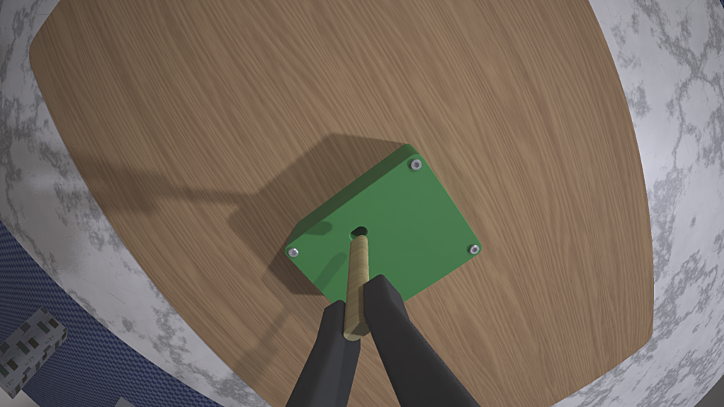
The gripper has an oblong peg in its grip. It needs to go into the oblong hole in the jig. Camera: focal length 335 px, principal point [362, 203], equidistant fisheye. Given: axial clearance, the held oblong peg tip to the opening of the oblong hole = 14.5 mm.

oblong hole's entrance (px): [358, 233]
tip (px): [358, 242]
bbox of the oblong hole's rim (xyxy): [349, 226, 366, 240]
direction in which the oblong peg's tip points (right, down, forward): [0.00, -0.33, 0.95]
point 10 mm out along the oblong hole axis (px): [358, 241]
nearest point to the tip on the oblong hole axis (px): [358, 244]
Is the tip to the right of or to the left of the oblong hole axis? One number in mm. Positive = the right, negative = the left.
0.4
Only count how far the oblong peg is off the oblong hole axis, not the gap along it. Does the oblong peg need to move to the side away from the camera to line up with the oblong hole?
Yes
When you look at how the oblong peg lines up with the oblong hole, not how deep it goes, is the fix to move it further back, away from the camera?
Yes
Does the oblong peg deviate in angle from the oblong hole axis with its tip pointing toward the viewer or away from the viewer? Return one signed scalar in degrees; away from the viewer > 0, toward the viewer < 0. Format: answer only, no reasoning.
0
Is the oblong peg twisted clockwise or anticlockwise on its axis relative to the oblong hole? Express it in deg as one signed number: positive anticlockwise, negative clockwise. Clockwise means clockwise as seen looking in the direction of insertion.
0
